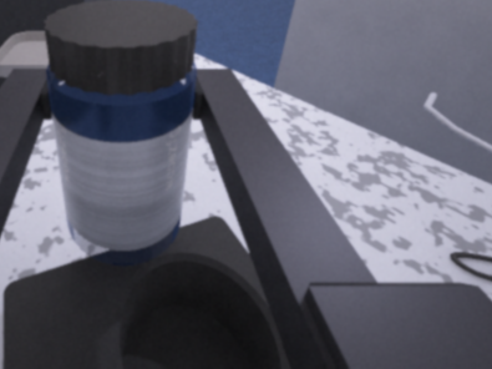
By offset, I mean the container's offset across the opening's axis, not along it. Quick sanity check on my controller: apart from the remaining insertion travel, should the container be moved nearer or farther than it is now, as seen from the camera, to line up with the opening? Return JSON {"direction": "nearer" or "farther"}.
{"direction": "nearer"}

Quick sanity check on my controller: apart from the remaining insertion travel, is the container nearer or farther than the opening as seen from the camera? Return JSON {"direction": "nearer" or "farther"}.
{"direction": "farther"}

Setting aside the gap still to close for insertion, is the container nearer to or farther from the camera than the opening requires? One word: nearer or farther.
farther

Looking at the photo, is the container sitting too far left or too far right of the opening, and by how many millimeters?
Too far left, 28 mm
